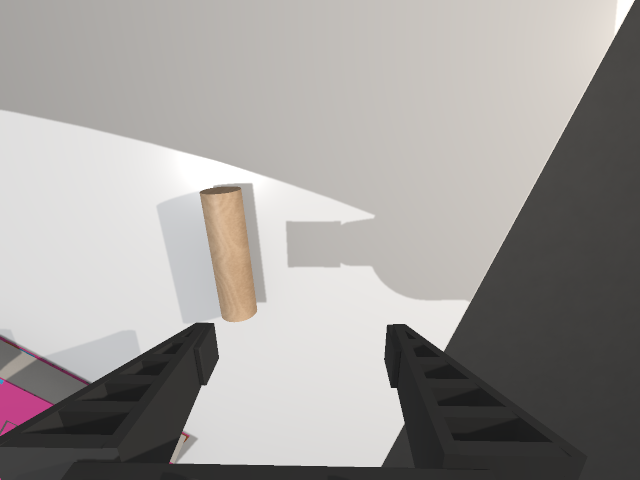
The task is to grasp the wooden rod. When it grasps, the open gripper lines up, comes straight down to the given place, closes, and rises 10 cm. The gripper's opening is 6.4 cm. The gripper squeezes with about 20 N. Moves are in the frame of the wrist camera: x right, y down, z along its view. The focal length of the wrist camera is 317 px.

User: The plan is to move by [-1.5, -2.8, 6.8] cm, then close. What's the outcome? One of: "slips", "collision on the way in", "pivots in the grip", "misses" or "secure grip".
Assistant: collision on the way in

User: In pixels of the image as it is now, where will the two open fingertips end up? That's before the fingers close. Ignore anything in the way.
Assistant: [229, 257] and [336, 258]
